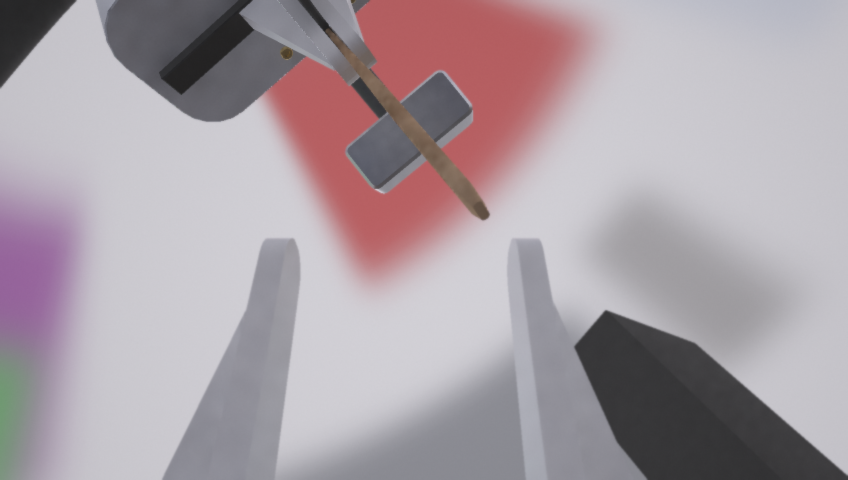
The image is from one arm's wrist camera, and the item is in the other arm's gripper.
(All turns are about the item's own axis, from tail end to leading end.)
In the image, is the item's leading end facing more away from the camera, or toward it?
Toward
